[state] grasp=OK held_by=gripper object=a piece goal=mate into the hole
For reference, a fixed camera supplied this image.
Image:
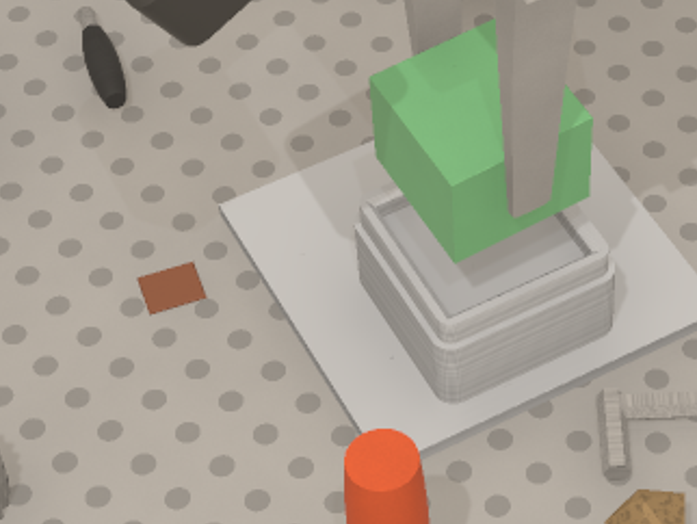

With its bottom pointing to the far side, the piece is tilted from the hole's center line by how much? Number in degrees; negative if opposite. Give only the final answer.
4
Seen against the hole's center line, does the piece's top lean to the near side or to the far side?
Near side
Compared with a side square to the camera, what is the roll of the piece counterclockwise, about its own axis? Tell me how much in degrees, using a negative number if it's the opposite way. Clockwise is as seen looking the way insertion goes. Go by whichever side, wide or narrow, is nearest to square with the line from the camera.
30
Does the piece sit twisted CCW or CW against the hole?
It sits twisted 2° CCW.
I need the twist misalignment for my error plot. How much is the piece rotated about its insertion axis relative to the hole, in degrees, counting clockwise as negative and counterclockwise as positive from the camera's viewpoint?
2°
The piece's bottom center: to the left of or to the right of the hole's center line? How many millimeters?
Right, 0.1 mm
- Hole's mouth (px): (482, 224)
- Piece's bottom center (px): (481, 177)
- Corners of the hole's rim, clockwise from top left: (374, 202), (513, 143), (592, 247), (450, 311)
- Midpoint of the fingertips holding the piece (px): (484, 154)
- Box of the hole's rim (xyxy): [374, 143, 592, 311]
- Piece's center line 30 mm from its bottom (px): (480, 109)
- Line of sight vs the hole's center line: 40 degrees
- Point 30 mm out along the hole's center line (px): (480, 155)
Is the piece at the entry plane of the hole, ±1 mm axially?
No
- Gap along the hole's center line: 20.4 mm
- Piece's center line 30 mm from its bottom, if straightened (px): (479, 104)
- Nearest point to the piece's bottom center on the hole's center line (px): (481, 178)
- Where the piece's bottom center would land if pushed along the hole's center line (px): (483, 223)
